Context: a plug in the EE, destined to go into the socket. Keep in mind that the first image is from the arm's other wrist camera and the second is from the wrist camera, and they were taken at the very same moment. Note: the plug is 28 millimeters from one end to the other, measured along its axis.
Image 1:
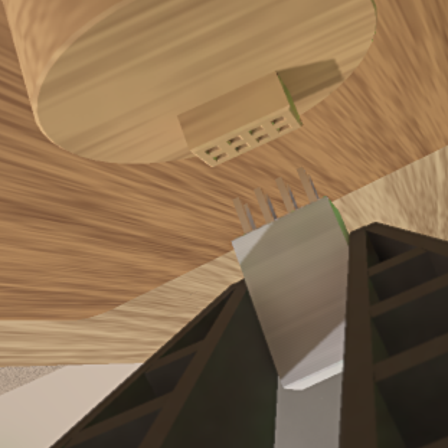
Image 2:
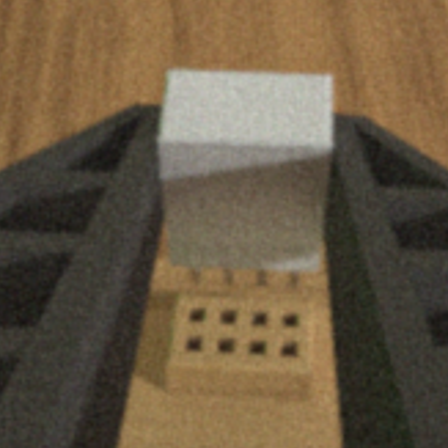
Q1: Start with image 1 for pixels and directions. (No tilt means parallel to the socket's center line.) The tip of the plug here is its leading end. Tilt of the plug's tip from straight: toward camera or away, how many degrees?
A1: Away, 5°

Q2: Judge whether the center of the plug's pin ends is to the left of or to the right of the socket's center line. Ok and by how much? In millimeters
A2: 0.6 mm right

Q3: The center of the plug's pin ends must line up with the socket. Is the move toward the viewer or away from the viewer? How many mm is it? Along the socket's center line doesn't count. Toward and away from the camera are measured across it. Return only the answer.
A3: 3.5 mm toward

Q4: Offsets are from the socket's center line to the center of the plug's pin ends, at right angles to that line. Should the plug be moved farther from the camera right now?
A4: No
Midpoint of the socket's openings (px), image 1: (249, 139)
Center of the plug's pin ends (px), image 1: (272, 187)
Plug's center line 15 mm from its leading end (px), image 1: (307, 278)
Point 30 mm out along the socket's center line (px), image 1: (323, 331)
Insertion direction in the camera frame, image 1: [-0.38, -0.87, 0.31]
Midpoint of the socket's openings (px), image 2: (242, 330)
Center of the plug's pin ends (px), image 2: (245, 265)
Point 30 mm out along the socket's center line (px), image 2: (249, 154)
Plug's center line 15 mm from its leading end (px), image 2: (246, 188)
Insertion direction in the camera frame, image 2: [-0.06, 0.76, 0.64]
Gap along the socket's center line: 7.2 mm
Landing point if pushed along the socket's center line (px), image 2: (244, 302)
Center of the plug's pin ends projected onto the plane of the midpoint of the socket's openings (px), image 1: (255, 146)

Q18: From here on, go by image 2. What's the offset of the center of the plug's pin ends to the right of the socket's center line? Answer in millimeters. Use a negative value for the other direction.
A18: +0.1

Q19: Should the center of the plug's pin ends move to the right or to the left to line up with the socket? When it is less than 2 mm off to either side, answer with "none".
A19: none
